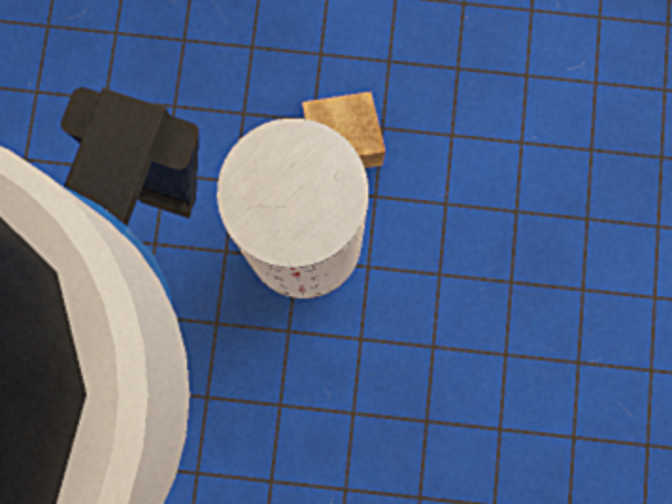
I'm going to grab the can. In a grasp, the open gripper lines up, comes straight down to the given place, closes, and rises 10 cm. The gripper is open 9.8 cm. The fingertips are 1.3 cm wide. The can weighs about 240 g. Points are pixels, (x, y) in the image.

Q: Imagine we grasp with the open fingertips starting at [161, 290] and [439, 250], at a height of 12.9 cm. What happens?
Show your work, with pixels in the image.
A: Way in: clear.
The fingers overlap it by 0.5 cm from their tips.
They only catch its edge, so the first finger pushes it aside.
Answer: A finger catches its edge, and pushes it aside.
